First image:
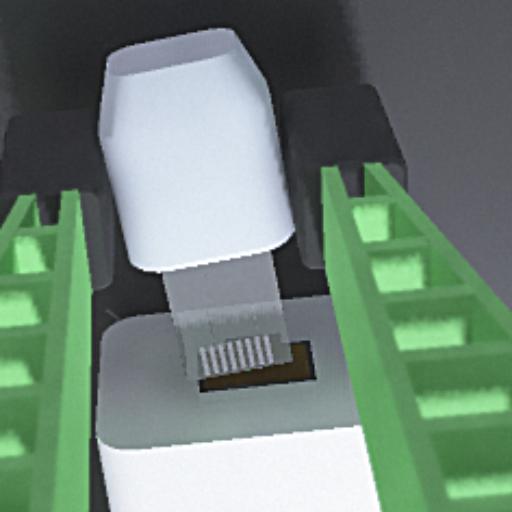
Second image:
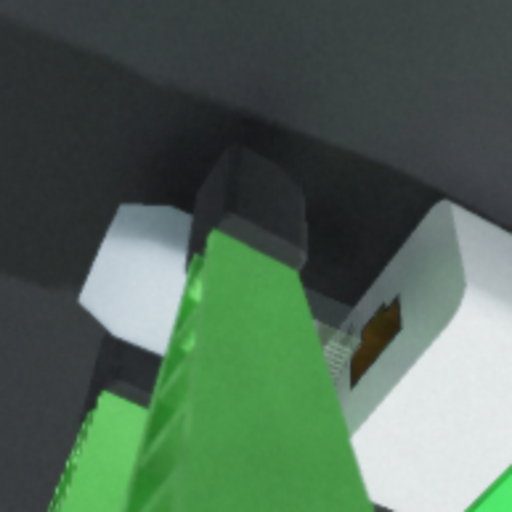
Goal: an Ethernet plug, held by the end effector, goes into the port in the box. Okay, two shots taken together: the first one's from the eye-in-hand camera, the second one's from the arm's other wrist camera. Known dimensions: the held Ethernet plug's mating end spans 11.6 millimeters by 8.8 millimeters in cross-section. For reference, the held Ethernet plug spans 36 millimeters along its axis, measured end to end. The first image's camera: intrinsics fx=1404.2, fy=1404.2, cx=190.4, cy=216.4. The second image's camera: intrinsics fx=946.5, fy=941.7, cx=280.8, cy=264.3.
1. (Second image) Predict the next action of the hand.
Tilt the Ethernet plug's tail end 2 deg toward the top of the picture and 5 deg to the near side, pivoting on its leading end. Shift the Ethernet plug 3.6 mm toward the top of the picture and 2.2 mm to the far side. Then push it straight in.
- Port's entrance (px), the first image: x=255, y=366
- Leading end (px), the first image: x=238, y=357
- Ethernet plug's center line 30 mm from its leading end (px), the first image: x=183, y=106
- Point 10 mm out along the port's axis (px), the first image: x=247, y=291
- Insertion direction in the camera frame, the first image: [0.12, 0.88, 0.47]
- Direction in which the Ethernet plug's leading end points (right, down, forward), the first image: [0.20, 0.89, 0.41]
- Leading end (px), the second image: x=344, y=356
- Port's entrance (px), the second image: x=374, y=342
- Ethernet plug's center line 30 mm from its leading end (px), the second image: x=141, y=270
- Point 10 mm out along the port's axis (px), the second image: x=313, y=313
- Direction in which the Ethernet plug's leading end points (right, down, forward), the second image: [0.90, 0.40, 0.15]
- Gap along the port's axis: 4.0 mm
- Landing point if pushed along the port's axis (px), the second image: x=369, y=368
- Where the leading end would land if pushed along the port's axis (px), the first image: x=242, y=387
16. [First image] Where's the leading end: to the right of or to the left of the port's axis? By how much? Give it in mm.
Left, 1.8 mm
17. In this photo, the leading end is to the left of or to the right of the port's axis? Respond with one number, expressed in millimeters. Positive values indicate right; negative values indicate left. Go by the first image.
-1.8
